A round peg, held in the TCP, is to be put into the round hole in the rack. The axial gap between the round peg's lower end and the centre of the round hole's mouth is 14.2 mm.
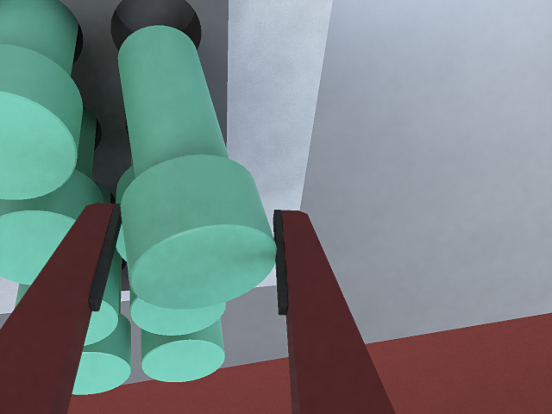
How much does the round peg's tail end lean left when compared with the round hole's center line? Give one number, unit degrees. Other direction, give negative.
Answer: -6
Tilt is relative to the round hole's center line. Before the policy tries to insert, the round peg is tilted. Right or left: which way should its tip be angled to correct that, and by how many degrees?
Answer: Right, 6 degrees
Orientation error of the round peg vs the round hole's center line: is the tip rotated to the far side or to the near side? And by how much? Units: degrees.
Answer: 6 deg to the near side
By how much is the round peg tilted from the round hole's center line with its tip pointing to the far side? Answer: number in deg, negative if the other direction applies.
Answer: -6
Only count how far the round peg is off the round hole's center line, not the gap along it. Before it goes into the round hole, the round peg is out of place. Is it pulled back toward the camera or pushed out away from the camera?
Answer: Pushed out
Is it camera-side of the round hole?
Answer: No.
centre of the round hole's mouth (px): (156, 32)
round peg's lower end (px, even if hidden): (157, 57)
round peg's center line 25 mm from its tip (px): (167, 100)
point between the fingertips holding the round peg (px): (199, 211)
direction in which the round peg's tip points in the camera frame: [-0.27, -0.77, 0.58]
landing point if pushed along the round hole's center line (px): (156, 38)
